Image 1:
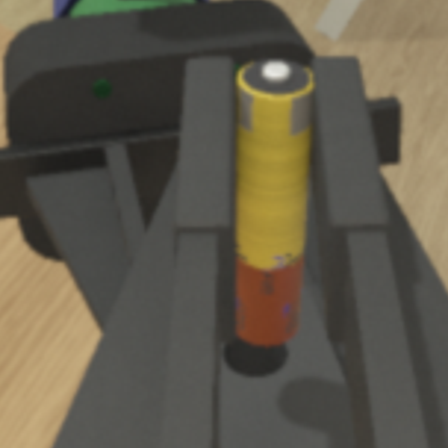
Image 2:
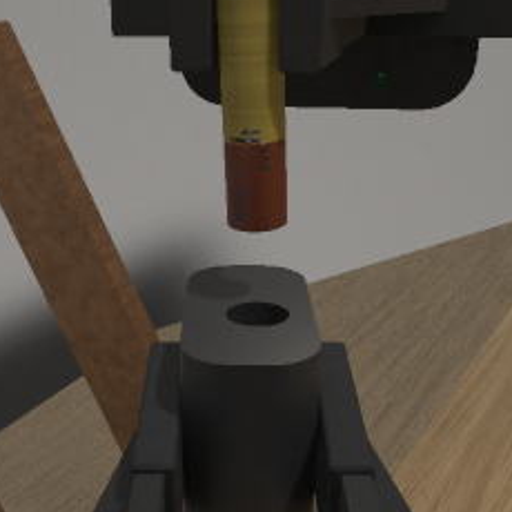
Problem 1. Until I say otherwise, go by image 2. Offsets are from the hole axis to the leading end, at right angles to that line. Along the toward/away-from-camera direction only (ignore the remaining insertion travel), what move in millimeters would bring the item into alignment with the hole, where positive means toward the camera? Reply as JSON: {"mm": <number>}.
{"mm": 8}

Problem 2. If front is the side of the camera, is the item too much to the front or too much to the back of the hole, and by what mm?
Too much to the back, 8 mm.

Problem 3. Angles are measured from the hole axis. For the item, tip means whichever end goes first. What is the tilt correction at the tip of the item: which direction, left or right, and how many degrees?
Left, 3°

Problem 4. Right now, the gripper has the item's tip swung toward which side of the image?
Right

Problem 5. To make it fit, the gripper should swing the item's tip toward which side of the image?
Left
